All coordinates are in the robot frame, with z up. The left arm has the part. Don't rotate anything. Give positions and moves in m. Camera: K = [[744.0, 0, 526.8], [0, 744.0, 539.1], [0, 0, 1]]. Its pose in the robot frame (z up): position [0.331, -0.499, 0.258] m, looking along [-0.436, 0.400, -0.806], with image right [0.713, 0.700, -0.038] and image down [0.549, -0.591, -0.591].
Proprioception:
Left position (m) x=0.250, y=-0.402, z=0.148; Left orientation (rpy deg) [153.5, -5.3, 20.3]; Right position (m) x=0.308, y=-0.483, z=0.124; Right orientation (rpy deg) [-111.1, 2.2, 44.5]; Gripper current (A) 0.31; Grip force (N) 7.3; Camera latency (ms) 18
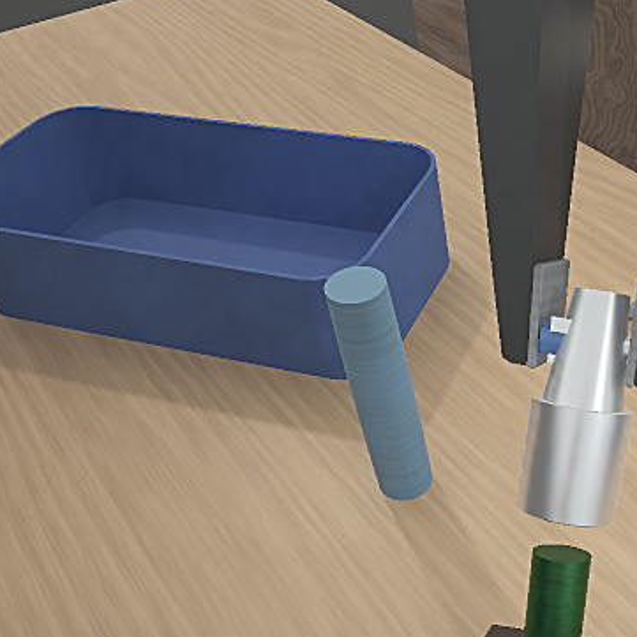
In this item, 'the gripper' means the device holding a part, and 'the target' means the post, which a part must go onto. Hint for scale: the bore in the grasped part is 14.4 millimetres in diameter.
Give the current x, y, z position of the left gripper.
x=0.250, y=-0.402, z=0.148

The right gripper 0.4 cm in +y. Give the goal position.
x=0.308, y=-0.479, z=0.124

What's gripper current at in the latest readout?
0.31 A
